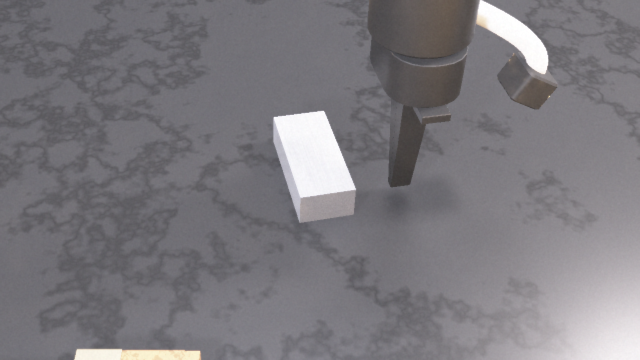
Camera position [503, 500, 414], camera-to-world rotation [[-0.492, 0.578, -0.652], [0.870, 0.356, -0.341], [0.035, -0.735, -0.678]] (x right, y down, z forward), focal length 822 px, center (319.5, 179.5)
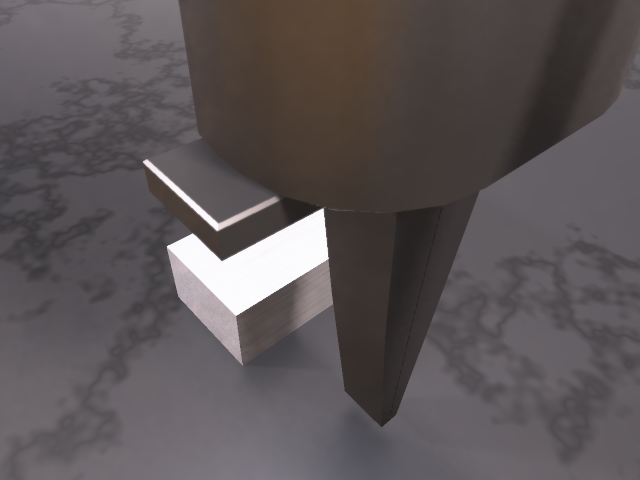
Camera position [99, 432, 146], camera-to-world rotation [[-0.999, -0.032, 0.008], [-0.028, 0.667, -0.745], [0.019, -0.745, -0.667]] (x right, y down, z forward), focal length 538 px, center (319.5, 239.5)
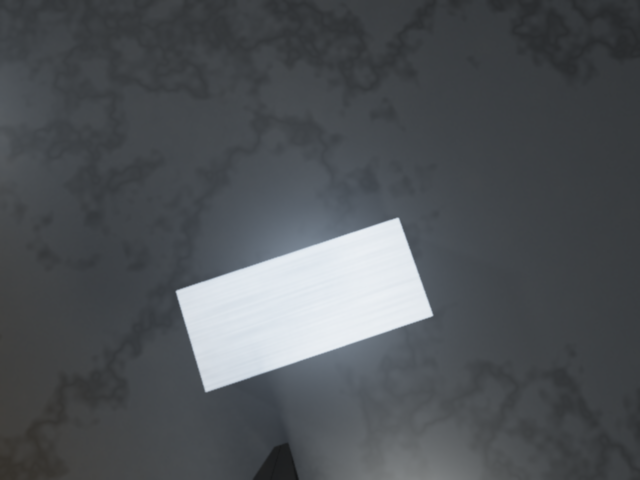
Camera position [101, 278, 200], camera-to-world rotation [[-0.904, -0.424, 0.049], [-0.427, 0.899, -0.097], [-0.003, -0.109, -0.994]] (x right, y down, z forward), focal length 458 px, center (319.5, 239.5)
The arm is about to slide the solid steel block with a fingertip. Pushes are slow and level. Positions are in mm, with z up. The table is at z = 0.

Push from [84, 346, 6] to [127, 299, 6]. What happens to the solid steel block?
It slides, and turns clockwise by about 35° (seen from above).
